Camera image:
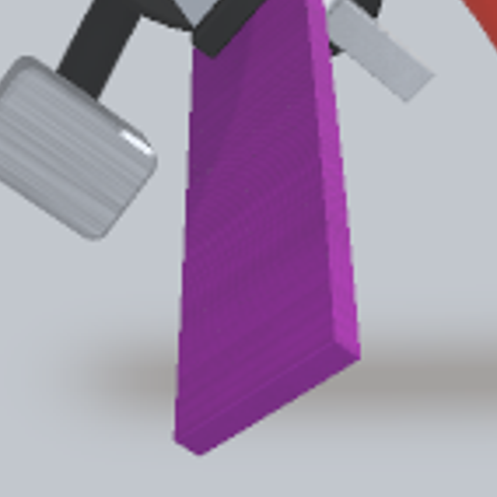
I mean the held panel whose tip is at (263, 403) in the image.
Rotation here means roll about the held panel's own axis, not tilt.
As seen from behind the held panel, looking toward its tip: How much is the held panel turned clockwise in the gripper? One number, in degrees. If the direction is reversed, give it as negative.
-5

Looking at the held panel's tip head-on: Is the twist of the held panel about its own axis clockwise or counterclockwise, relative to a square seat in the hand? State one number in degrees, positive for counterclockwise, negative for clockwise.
-5
